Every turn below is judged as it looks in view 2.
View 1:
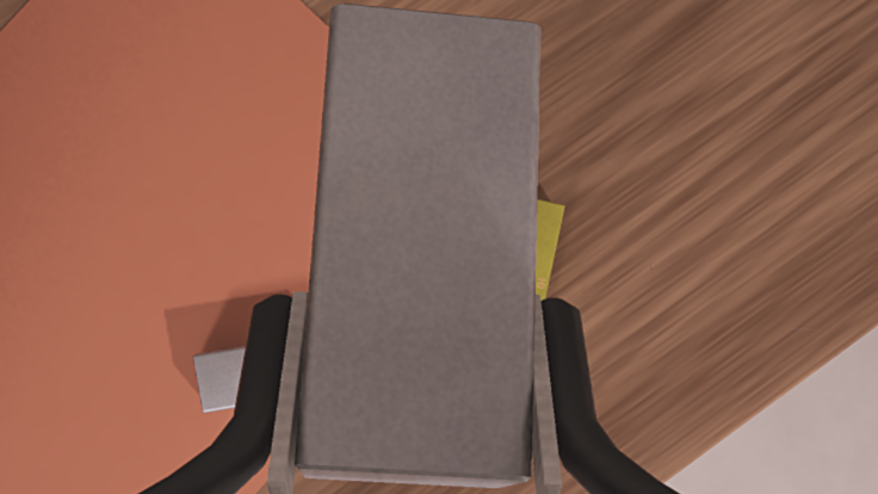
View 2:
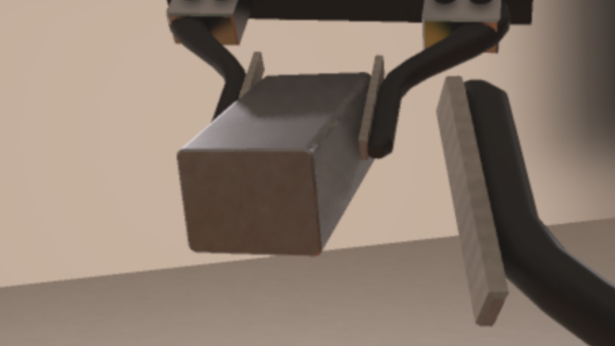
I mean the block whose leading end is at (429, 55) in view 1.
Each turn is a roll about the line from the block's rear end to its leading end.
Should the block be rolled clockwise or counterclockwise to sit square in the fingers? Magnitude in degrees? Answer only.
4.6 degrees clockwise
